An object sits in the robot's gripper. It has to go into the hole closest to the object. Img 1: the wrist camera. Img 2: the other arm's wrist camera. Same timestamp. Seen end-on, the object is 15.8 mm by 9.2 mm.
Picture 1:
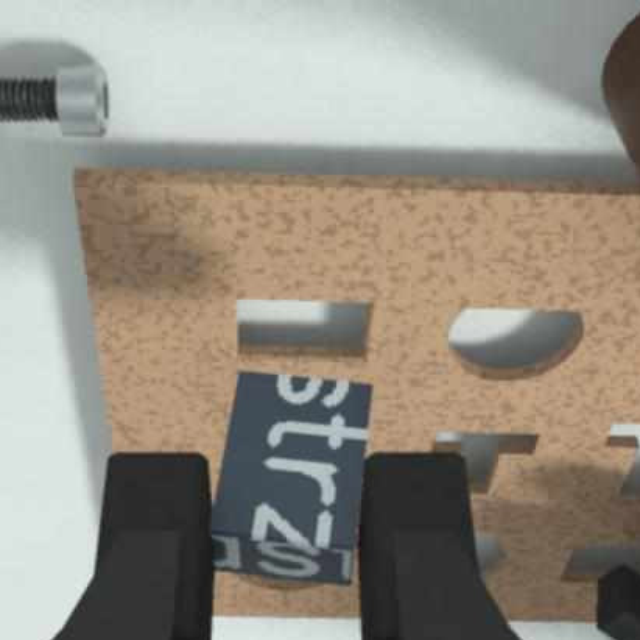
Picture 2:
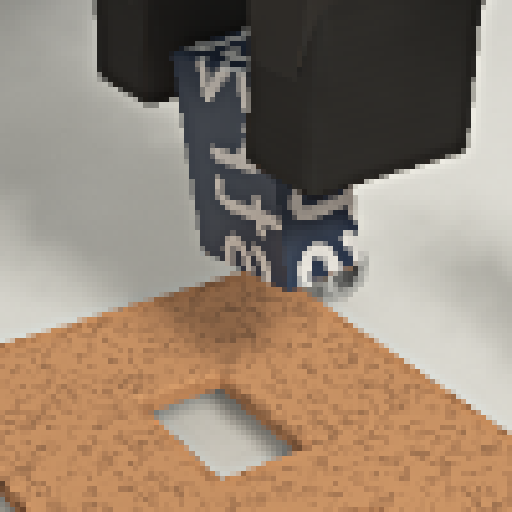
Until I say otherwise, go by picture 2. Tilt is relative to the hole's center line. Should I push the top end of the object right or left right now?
Right

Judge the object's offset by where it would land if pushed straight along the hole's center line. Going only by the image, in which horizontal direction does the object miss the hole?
Rightward

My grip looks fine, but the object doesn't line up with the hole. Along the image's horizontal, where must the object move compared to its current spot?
To the left of it.

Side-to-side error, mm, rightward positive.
6.0 mm

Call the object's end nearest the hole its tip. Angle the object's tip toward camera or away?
away

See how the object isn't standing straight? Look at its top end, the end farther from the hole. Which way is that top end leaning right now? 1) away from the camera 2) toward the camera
1

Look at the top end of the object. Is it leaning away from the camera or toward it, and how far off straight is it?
Away from the camera, 4 degrees

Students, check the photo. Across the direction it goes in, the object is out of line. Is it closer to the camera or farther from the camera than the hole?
Farther

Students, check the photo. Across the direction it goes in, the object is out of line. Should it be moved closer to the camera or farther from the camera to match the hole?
Closer

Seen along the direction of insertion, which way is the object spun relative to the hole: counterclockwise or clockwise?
It's spun counterclockwise.

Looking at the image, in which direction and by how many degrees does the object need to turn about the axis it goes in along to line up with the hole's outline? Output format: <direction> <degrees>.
clockwise 2
